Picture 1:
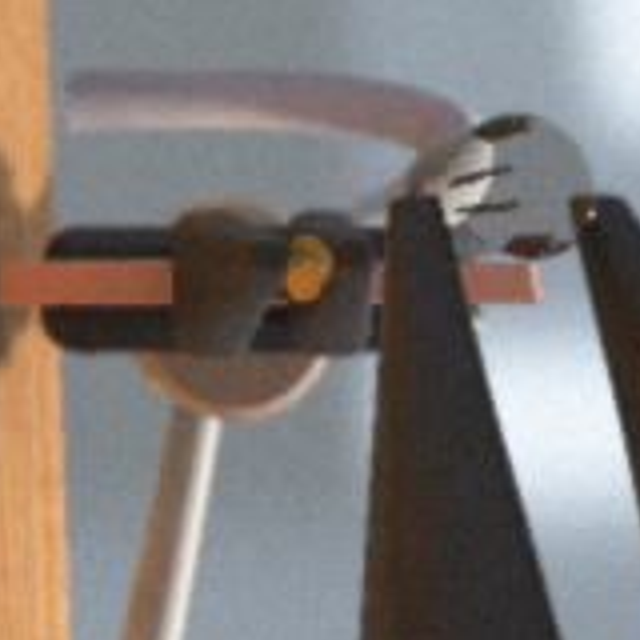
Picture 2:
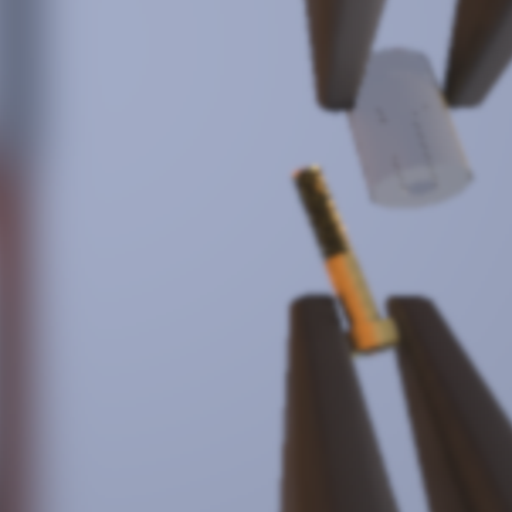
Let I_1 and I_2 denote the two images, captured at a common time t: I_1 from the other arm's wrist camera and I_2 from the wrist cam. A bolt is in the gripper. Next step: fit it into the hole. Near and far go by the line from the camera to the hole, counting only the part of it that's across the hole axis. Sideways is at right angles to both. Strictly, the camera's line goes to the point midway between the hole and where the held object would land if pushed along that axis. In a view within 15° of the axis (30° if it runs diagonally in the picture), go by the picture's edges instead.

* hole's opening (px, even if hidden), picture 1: (465, 195)
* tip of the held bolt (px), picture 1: (303, 283)
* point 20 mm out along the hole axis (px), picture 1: (427, 201)
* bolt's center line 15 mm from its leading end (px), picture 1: (306, 269)
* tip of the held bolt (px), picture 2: (305, 171)
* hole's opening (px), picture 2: (420, 187)
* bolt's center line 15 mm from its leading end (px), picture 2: (341, 264)
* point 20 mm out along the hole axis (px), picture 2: (459, 303)
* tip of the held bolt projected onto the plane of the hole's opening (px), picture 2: (302, 158)
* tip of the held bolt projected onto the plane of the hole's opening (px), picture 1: (305, 283)
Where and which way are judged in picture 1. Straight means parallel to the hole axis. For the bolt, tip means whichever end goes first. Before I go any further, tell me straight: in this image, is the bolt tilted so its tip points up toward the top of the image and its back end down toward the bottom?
No
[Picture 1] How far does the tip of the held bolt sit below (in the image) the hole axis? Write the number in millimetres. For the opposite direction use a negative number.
11.8
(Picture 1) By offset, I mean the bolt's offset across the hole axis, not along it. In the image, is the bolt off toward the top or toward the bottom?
Bottom
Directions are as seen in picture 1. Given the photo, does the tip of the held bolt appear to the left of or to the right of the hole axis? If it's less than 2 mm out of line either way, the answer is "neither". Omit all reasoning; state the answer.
left
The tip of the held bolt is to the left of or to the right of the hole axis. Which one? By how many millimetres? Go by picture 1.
23.2 mm left
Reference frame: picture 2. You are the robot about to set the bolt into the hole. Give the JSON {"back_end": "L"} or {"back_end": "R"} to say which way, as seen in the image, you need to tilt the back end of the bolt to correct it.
{"back_end": "L"}
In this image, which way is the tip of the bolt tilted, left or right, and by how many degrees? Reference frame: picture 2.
Left, 7 degrees
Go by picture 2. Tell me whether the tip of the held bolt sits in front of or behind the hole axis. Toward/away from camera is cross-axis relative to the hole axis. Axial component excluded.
in front
